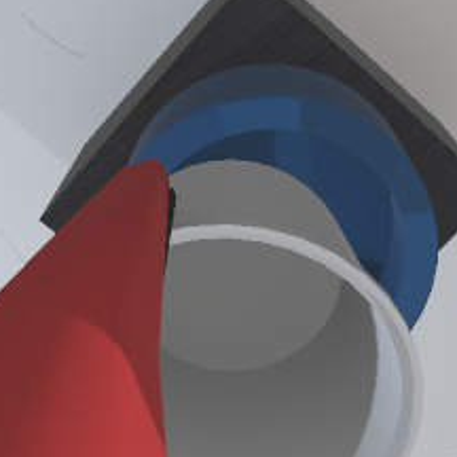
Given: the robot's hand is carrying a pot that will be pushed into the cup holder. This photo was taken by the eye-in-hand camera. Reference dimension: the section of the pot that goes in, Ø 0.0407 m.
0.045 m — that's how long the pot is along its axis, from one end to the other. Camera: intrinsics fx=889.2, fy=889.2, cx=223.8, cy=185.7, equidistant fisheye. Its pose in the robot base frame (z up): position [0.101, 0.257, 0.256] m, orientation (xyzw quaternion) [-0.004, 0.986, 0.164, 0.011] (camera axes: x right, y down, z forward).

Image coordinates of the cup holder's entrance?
(272, 261)
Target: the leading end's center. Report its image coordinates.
(230, 271)
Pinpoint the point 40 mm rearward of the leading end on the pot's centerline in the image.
(224, 391)
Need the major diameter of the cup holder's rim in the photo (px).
270 px
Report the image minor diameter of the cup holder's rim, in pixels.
246 px
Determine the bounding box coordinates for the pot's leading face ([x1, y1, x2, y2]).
[115, 160, 346, 372]
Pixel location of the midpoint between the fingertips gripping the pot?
(218, 368)
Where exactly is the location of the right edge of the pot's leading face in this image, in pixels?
(347, 269)
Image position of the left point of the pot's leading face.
(115, 273)
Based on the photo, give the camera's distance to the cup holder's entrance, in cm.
17.6 cm
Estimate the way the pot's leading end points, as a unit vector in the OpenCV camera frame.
[0.03, -0.31, 0.95]
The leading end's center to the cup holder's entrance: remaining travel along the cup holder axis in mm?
20 mm
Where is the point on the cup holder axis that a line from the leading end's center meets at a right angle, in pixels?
(275, 306)
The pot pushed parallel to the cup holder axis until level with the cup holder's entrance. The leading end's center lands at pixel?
(232, 229)
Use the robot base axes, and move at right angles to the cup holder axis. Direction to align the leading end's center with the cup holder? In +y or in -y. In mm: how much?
+y, 7 mm
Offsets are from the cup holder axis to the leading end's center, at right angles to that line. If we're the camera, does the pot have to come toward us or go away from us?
away from us
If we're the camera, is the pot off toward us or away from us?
toward us
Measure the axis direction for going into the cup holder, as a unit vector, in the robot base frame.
[0.00, 0.00, -1.00]
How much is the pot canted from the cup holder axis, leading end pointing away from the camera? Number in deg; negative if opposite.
1
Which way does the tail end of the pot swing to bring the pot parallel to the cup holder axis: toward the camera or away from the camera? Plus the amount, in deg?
Away, 1°
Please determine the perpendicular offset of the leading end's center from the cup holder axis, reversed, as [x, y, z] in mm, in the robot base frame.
[-7.9, 6.7, 0.0]
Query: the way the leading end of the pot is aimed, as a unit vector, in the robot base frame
[0.00, 0.01, -1.00]
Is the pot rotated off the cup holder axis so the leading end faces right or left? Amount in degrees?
0°
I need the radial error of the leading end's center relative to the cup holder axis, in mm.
10 mm
